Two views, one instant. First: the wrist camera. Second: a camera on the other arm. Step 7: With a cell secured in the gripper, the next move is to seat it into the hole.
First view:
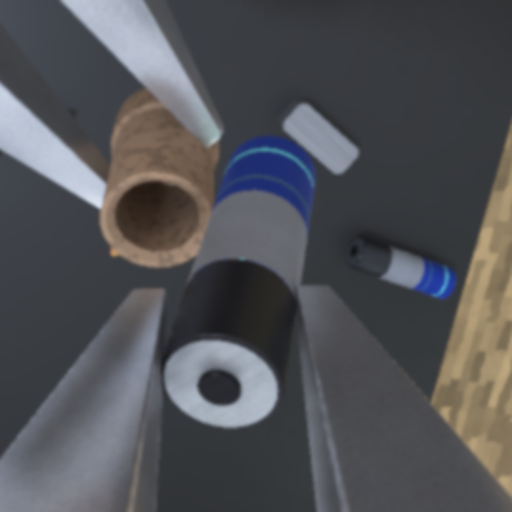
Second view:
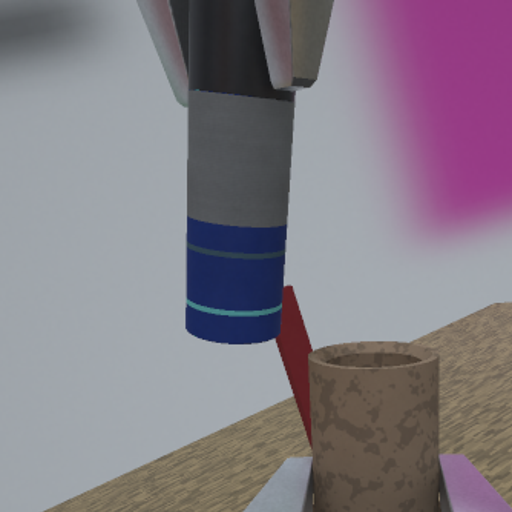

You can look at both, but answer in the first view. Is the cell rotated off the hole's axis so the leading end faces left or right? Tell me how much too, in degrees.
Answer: right, 10 degrees
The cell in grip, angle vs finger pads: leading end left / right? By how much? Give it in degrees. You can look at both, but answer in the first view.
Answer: right, 10 degrees
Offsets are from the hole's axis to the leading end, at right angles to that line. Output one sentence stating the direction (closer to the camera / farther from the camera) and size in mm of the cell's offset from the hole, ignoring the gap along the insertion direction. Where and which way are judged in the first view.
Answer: The cell is 16.5 mm closer to the camera.
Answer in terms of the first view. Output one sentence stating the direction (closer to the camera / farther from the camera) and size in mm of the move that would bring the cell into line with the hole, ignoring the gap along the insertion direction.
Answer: Move it 16.5 mm farther from the camera.
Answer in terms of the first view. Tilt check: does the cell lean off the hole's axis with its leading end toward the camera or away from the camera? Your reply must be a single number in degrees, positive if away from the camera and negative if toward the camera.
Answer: 0
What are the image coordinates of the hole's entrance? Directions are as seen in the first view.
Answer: (156, 221)
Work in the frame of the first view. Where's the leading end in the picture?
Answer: (271, 174)
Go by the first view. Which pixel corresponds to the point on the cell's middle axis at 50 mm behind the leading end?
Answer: (238, 308)
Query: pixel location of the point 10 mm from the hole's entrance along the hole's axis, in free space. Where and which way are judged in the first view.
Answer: (154, 244)
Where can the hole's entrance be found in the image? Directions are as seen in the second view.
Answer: (373, 353)
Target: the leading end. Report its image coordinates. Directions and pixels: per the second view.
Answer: (233, 330)
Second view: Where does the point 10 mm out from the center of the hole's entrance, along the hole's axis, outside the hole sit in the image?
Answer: (372, 308)
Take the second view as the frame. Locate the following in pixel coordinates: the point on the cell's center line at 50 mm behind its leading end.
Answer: (242, 90)
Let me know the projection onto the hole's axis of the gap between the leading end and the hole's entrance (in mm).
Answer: 4.6 mm
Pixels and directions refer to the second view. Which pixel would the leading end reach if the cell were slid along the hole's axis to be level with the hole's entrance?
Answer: (235, 350)
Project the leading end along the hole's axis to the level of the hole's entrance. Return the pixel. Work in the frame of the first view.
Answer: (270, 165)
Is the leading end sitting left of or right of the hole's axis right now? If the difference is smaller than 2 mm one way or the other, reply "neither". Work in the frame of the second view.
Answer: left
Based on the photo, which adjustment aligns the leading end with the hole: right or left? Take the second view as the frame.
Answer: right
